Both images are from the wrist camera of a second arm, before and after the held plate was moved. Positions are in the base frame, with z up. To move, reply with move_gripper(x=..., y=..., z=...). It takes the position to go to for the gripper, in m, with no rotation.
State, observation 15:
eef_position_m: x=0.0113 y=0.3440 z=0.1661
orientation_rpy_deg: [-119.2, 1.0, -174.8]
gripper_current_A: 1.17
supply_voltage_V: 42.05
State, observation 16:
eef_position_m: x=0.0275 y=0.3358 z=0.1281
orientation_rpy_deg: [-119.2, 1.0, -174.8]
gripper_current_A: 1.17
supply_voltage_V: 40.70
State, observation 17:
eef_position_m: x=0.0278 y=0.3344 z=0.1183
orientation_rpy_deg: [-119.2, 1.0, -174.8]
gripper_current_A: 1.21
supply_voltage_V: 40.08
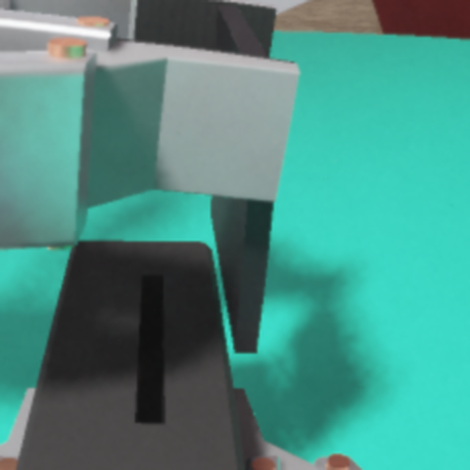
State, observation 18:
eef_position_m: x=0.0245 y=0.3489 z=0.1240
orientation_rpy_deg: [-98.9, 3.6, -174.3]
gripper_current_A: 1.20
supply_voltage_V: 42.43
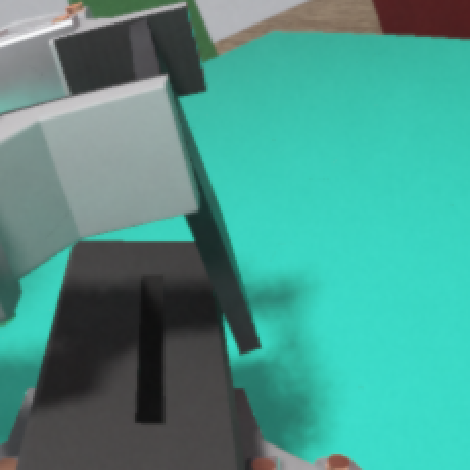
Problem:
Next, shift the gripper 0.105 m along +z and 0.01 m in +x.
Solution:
move_gripper(x=0.0345, y=0.3489, z=0.2290)

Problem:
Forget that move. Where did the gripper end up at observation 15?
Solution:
x=0.0113 y=0.3440 z=0.1661
